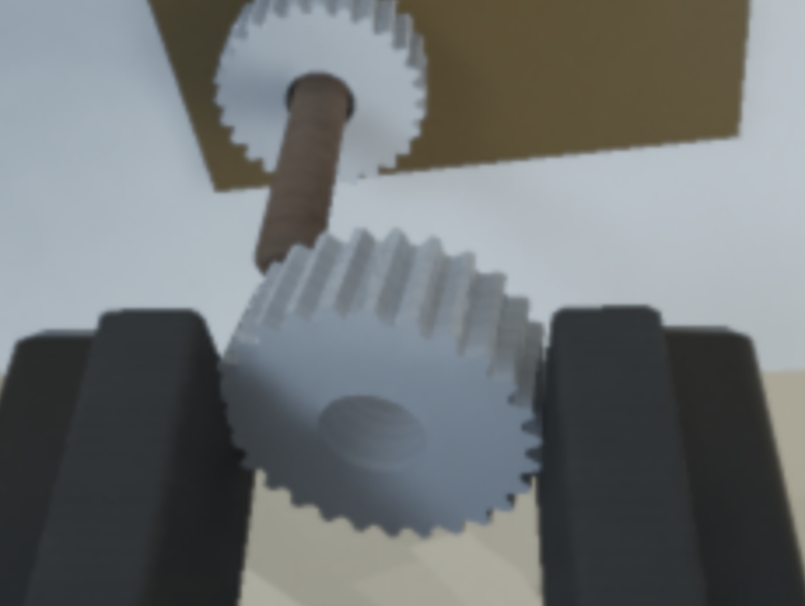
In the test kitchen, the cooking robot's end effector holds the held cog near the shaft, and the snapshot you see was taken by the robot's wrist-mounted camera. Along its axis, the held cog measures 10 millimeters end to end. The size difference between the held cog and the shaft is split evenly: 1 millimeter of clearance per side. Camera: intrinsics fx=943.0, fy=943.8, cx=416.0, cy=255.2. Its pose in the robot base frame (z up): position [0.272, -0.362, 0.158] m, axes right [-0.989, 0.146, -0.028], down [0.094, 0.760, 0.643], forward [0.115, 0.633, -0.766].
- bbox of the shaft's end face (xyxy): [264, 252, 307, 285]
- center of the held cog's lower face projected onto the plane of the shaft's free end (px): [404, 247]
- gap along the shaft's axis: 14.6 mm
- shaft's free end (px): [286, 269]
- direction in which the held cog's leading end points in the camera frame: [0.19, -0.61, 0.77]
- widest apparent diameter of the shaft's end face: 44 px
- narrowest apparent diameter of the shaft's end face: 32 px
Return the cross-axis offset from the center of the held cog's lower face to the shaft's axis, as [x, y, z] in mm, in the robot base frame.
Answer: [12.6, 1.4, 0.0]
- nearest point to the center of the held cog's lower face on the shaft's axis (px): [264, 372]
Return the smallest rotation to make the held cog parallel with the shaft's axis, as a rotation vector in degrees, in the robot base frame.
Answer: [-3, -9, 0]
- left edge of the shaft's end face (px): [264, 266]
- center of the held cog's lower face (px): [398, 350]
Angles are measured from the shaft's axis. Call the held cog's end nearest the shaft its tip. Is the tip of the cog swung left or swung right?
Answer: It's swung right.
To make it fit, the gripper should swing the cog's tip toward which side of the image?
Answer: Left
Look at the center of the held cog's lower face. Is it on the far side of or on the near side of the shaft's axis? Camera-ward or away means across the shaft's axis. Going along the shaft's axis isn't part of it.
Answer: near side
